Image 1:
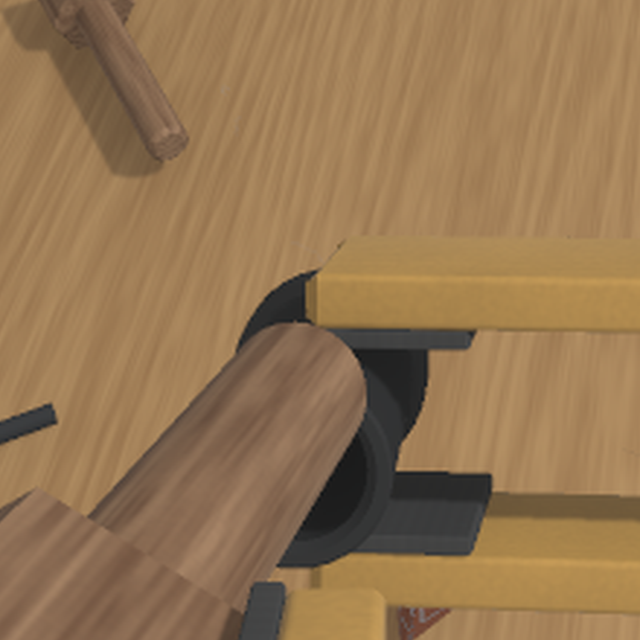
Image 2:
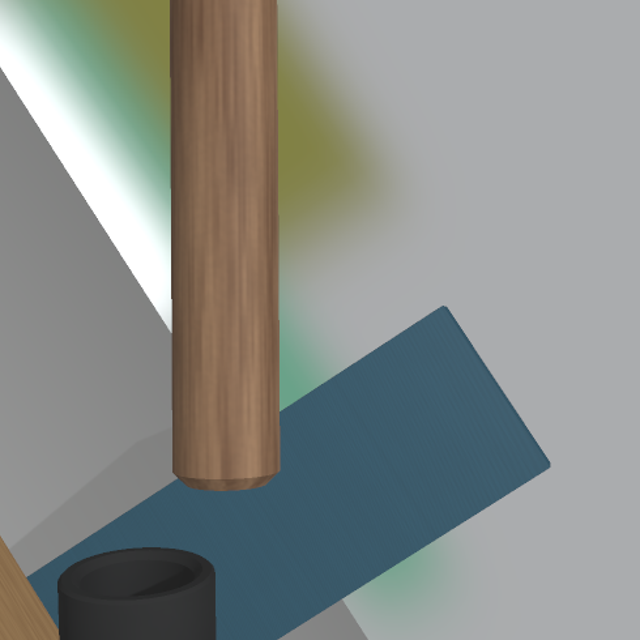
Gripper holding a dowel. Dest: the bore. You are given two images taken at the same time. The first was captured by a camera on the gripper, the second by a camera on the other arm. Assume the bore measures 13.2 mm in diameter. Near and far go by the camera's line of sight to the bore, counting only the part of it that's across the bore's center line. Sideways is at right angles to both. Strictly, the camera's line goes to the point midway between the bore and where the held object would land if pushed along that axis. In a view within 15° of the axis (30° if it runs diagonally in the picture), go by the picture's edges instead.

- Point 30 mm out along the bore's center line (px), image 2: (131, 315)

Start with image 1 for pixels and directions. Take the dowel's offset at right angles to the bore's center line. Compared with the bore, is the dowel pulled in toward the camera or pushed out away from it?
Pulled in
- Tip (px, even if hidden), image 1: (299, 388)
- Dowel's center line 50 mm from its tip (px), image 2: (224, 44)
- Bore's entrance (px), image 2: (137, 571)

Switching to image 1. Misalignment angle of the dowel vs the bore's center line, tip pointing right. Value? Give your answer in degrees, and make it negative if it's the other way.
5

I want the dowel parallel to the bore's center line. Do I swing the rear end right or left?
Right
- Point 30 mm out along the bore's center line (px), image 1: (250, 594)
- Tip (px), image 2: (226, 483)
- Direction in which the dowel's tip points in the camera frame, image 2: [0.01, 1.00, 0.00]
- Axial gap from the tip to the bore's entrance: 11.0 mm
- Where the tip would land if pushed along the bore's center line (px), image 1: (313, 355)

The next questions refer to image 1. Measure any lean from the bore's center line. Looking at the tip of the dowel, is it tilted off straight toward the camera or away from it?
Toward
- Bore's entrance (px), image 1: (294, 473)
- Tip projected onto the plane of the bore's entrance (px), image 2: (227, 577)
